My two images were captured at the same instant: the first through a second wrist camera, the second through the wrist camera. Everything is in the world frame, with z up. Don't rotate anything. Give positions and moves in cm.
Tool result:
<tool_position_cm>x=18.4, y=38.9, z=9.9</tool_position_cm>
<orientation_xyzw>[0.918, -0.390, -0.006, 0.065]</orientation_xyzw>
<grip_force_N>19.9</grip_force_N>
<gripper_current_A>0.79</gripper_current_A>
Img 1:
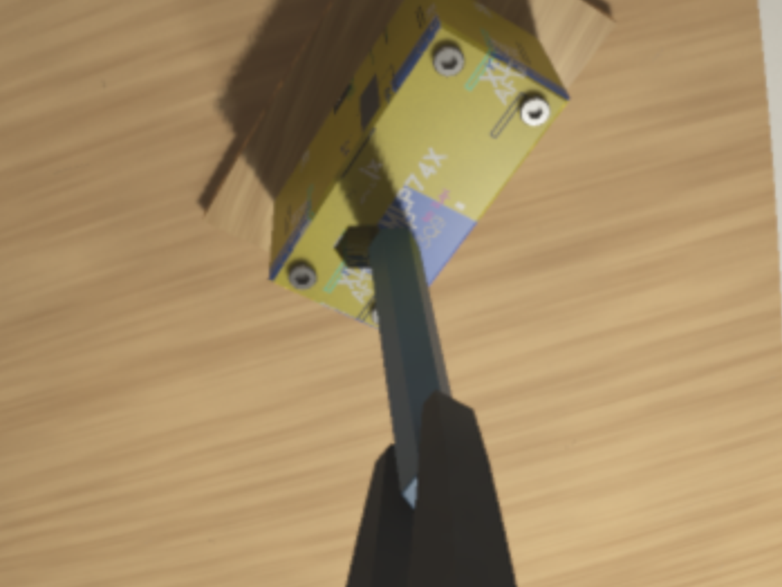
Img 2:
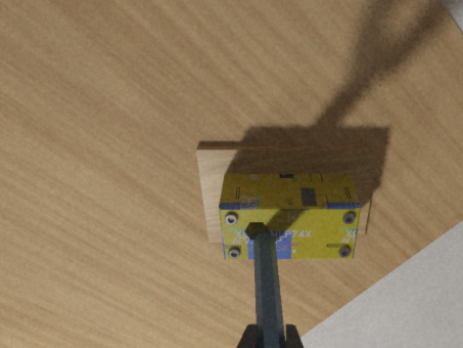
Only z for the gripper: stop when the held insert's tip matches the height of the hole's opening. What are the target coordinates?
x=18.4, y=38.9, z=9.9

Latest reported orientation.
[0.918, -0.390, -0.006, 0.065]
